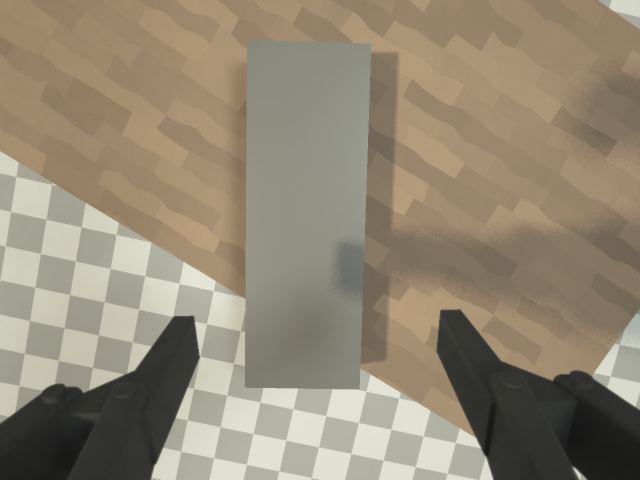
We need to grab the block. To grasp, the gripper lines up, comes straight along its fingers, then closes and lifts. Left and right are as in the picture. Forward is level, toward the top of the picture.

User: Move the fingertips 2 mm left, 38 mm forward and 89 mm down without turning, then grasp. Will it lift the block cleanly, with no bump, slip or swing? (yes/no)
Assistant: yes

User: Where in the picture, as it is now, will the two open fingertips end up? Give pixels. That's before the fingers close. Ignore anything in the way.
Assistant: (239, 202) and (384, 198)

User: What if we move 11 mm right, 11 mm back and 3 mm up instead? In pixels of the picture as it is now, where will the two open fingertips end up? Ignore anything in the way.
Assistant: (234, 377) and (477, 371)

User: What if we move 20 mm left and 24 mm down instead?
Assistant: (158, 315) and (362, 310)

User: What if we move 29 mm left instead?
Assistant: (97, 337) and (339, 331)

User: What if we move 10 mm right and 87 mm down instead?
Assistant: (265, 280) and (409, 277)
